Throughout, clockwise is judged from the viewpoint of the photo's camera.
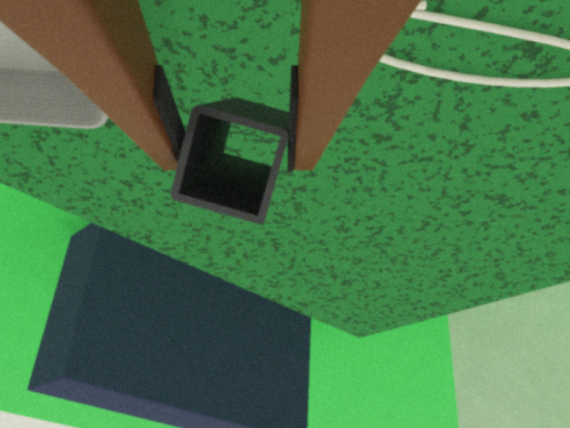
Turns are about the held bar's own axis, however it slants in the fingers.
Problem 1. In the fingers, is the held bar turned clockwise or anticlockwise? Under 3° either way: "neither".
Clockwise
